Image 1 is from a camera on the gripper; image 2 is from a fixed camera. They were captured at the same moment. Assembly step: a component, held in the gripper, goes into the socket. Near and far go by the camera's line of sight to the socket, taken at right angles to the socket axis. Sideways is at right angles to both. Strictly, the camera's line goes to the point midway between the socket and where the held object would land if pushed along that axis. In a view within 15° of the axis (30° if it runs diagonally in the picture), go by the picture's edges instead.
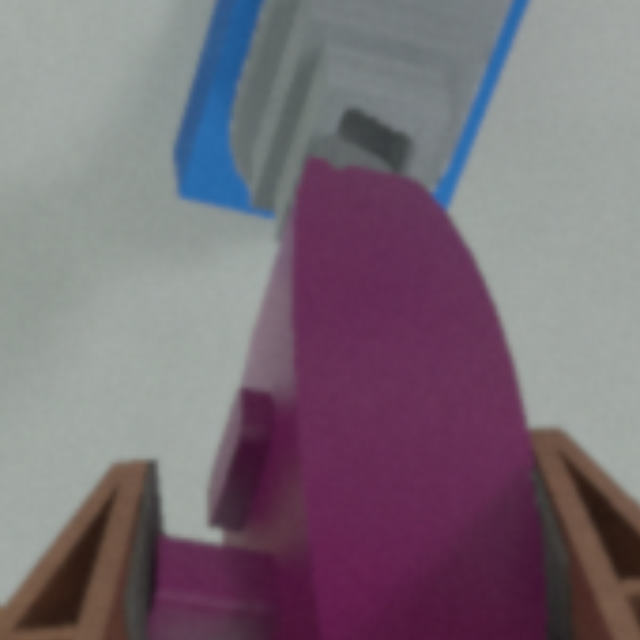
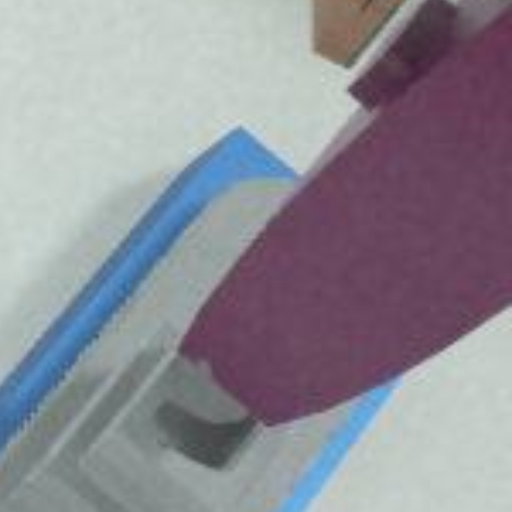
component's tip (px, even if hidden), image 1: [340, 183]
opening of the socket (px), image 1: [360, 178]
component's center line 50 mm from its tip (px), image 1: [374, 549]
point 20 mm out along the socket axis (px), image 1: [369, 301]
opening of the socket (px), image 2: [218, 409]
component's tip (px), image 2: [212, 382]
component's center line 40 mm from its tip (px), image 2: [479, 152]
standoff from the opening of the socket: 2 mm
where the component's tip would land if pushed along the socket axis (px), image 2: [200, 392]
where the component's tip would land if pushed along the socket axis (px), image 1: [339, 171]

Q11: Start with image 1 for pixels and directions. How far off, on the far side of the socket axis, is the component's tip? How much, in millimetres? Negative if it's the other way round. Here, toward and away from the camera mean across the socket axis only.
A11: -1

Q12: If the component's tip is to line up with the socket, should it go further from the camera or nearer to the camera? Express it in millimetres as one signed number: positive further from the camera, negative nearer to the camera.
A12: 1

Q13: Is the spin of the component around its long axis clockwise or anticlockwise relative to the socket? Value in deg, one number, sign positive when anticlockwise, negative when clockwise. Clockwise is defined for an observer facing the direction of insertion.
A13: 0

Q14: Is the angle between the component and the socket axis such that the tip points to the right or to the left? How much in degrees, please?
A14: left, 1 degree

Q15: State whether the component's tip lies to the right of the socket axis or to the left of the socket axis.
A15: left

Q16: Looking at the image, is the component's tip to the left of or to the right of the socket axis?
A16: left
